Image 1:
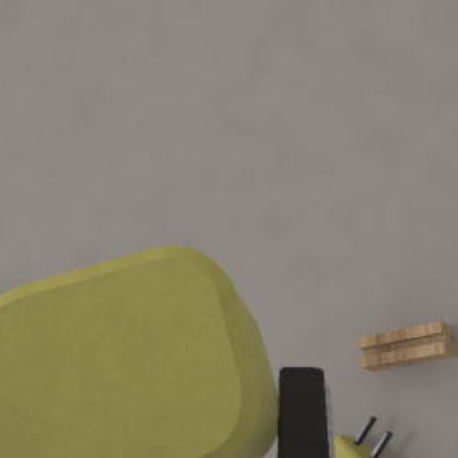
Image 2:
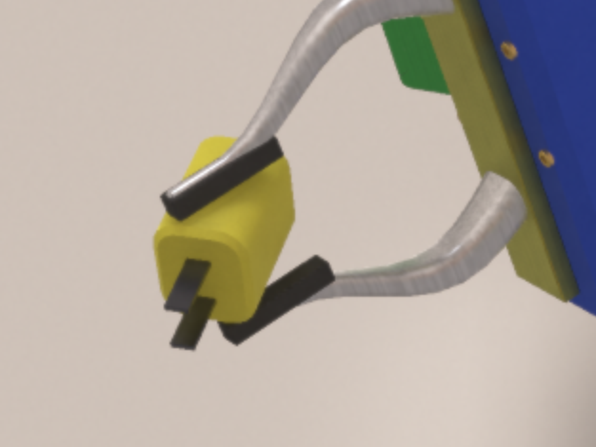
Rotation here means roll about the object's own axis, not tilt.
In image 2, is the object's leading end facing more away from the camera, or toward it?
Toward
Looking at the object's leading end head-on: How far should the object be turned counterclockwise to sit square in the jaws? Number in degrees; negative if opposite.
+17
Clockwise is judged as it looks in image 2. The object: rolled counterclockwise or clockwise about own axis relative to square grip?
Clockwise
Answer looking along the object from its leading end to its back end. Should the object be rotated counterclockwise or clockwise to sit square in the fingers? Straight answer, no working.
Counterclockwise
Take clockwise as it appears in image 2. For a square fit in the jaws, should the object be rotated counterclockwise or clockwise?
Counterclockwise
